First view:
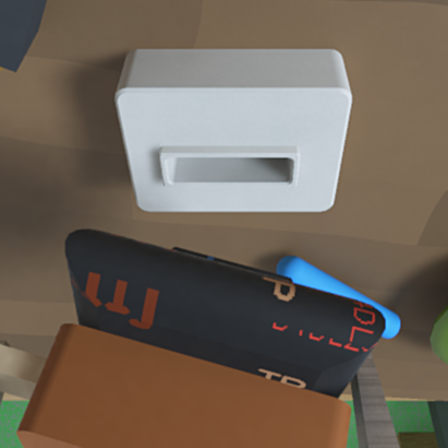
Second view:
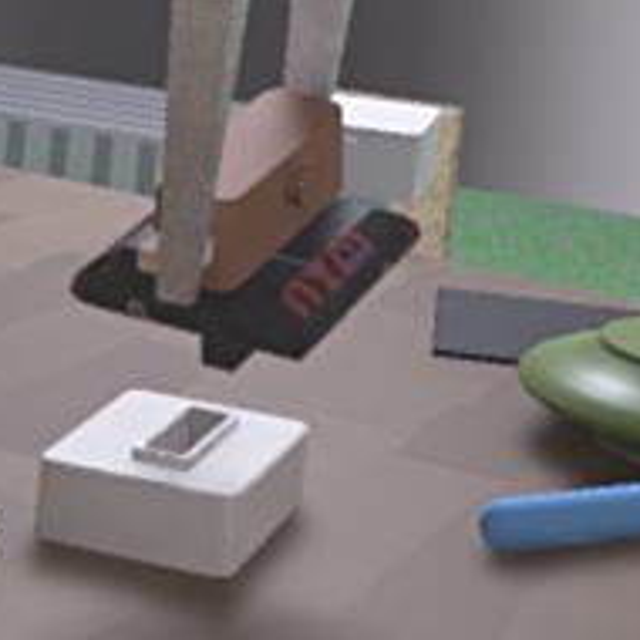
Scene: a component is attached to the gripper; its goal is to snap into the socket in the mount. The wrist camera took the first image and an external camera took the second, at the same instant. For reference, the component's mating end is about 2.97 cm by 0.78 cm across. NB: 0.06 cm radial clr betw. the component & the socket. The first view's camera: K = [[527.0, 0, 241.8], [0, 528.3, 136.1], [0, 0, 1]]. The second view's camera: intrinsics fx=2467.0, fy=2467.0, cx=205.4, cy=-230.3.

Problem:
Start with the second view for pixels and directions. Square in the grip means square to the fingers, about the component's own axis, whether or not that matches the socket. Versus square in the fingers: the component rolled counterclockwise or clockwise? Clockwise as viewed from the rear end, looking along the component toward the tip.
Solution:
Clockwise

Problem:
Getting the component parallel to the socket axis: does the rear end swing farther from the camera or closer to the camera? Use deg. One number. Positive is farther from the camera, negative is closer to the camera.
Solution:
12

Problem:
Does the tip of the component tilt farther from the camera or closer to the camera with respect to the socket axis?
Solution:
Farther

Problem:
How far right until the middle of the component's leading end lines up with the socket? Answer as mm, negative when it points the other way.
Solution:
-10.8

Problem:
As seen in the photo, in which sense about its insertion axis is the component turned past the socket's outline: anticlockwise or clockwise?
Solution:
clockwise

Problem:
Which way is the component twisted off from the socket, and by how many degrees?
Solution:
Clockwise, 7°

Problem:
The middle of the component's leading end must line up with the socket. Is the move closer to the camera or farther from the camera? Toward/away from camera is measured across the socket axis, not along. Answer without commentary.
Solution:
Farther

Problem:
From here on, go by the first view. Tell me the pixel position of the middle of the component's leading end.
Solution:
(230,270)

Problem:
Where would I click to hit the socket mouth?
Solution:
(229,171)

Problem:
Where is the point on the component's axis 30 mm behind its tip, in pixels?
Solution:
(194,401)

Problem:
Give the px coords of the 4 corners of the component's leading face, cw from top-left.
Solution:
(173,246), (292,278), (286,294), (172,263)

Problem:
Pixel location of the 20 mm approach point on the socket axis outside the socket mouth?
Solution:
(228,237)

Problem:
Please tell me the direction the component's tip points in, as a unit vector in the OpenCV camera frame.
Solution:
[0.22, -0.66, 0.72]

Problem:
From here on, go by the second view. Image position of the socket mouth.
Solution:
(187,429)

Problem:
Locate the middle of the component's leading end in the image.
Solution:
(247,339)

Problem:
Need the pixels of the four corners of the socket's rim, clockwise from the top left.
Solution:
(142,446), (191,406), (230,413), (182,454)

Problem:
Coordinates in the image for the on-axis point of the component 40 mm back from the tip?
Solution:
(252,162)

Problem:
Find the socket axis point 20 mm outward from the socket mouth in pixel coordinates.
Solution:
(195,336)

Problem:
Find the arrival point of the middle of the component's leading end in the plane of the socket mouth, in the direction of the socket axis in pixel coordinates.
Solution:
(238,439)

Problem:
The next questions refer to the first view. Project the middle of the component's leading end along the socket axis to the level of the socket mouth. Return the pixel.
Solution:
(232,201)

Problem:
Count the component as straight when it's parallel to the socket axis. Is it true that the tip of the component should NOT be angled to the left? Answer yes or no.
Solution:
no

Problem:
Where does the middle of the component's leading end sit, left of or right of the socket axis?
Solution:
Right
